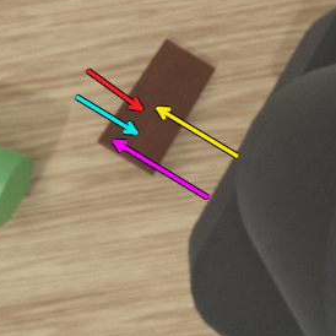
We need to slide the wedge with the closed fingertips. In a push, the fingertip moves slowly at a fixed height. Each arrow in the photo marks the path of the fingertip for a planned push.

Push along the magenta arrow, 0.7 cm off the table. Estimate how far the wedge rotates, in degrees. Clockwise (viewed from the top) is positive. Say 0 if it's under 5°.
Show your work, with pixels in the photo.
The push goes from (206, 197) to (114, 141).
In the photo, it goes mostly left.
The center of mass is at (152, 117).
The push's line passes below the center of mass.
Pushing left, below the center of mass, turns it clockwise.
Answer: 47
